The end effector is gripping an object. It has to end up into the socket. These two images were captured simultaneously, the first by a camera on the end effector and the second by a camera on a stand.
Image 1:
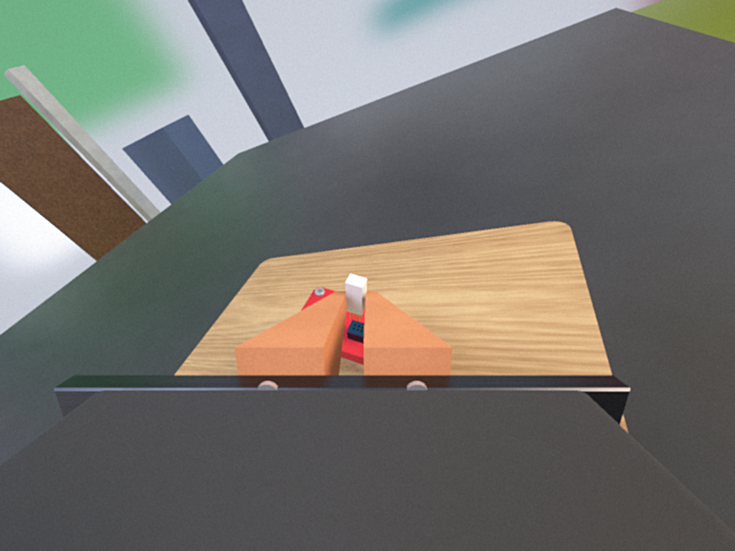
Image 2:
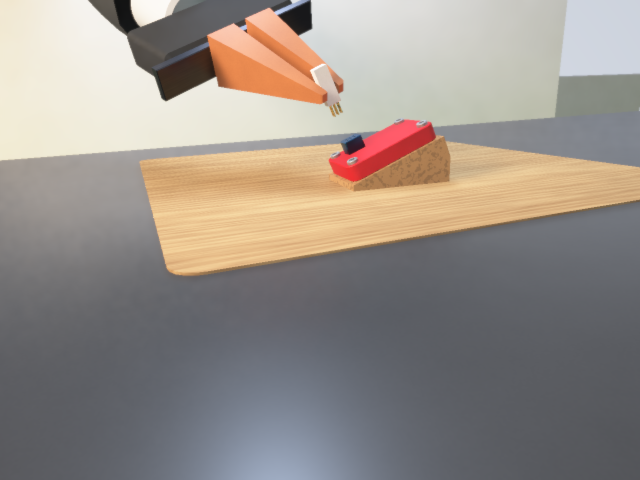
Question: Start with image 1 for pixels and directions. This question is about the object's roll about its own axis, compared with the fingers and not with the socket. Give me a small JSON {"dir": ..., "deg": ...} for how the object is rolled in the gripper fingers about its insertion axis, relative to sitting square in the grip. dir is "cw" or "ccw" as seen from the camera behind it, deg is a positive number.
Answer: {"dir": "cw", "deg": 20}
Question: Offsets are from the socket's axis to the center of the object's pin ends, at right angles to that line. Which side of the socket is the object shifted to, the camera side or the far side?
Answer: The camera side, 3.1 mm.
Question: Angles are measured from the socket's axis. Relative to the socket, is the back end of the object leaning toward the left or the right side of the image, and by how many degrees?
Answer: Toward the right side, 2 degrees
